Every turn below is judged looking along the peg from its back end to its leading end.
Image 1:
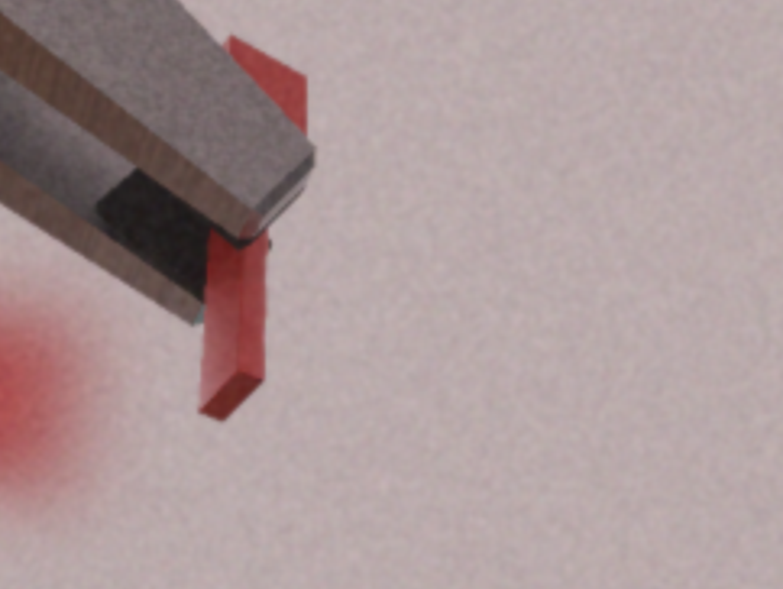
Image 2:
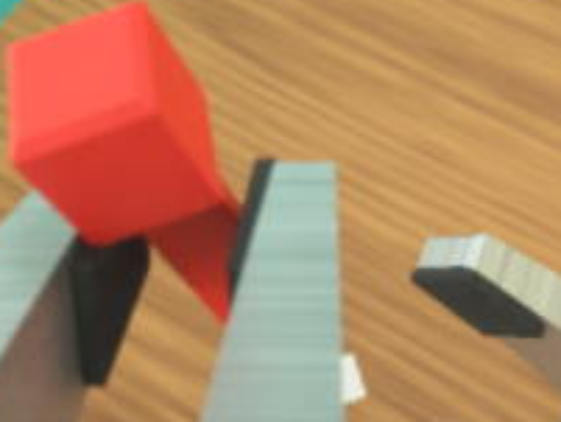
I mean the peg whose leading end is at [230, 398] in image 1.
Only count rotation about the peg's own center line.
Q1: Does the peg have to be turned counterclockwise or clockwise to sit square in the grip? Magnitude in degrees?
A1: Clockwise, 15 degrees

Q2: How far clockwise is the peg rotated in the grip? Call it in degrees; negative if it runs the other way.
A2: -15
